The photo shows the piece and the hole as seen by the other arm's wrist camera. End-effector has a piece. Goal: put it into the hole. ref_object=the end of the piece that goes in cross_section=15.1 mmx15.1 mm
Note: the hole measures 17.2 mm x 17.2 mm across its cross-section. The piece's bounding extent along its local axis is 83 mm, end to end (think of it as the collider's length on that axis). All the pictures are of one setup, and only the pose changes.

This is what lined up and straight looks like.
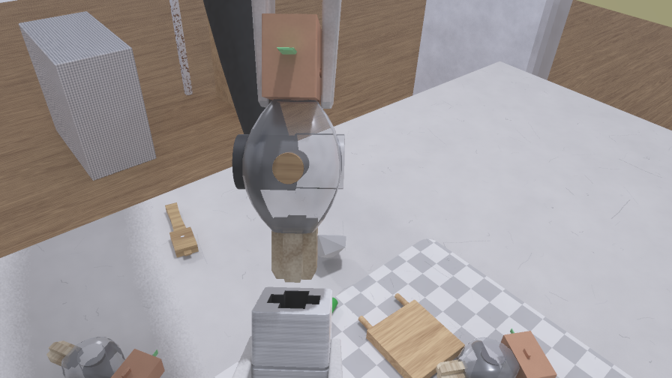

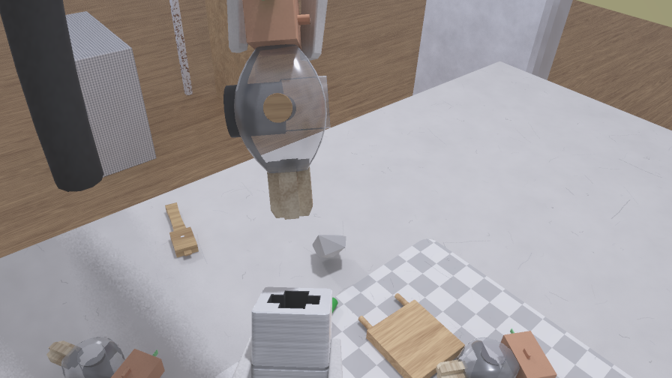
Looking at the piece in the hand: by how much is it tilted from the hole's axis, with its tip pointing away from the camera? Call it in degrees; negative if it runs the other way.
2

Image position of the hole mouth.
[294, 299]

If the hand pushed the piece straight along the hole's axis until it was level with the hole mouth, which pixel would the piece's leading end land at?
[292, 285]

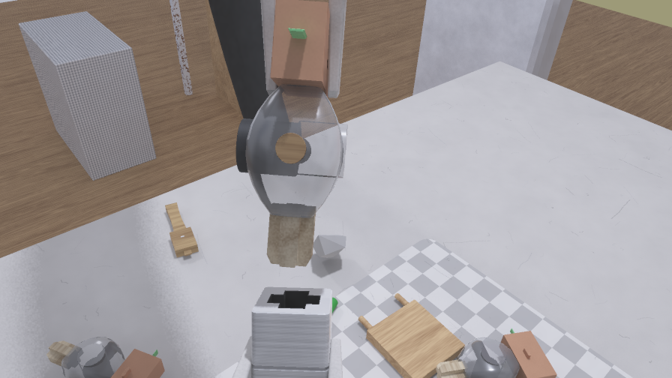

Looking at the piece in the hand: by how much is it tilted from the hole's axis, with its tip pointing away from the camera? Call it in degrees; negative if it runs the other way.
-4

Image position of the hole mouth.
[294, 299]

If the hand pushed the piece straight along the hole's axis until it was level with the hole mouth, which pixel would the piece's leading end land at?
[289, 298]

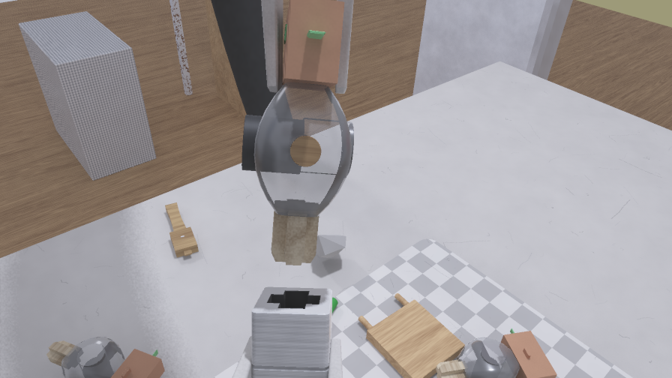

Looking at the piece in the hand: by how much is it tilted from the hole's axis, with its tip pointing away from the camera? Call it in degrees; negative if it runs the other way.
0

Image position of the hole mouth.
[294, 299]

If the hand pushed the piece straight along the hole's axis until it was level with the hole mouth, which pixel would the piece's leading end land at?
[292, 296]

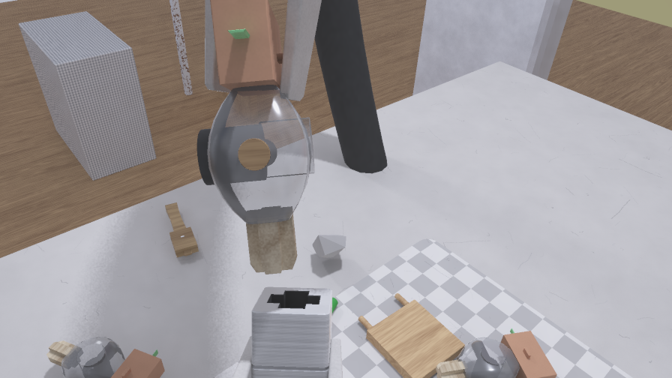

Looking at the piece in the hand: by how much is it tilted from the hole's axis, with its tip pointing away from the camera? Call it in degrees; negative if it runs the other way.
-2

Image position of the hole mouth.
[294, 299]

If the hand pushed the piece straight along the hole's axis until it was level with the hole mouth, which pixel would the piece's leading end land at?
[275, 302]

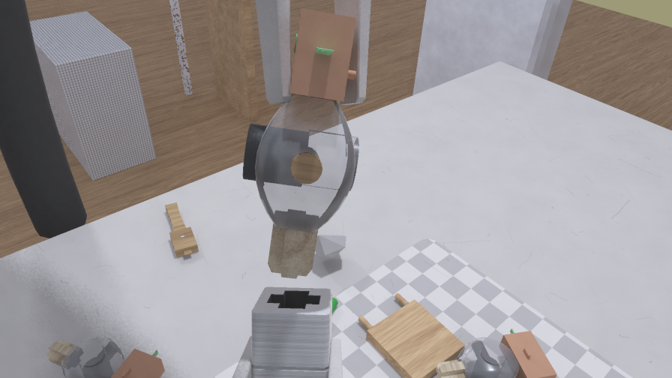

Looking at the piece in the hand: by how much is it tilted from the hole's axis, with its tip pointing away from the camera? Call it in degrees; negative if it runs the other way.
3

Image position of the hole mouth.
[294, 299]

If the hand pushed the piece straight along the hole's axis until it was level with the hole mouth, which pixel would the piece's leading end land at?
[288, 298]

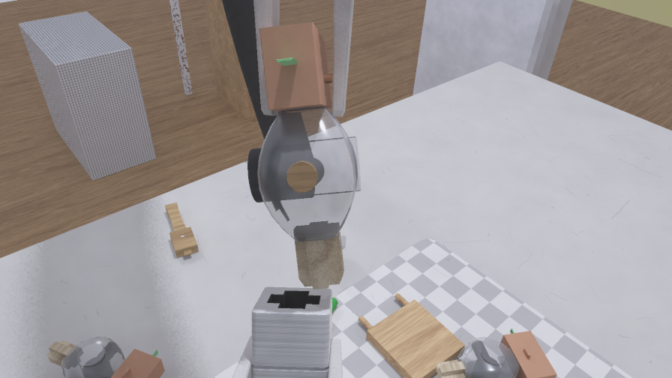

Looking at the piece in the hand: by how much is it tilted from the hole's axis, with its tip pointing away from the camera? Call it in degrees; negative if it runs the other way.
-1

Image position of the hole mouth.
[294, 299]

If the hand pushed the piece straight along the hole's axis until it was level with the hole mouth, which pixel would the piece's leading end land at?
[322, 298]

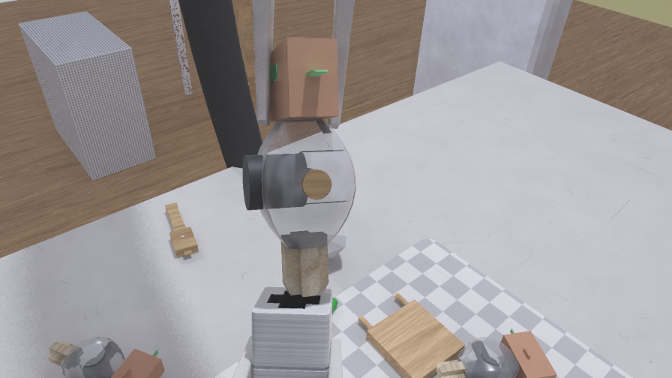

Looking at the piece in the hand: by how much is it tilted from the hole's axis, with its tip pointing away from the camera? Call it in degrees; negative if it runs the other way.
-2

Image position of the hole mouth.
[294, 299]

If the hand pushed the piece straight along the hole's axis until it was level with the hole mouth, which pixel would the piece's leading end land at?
[305, 296]
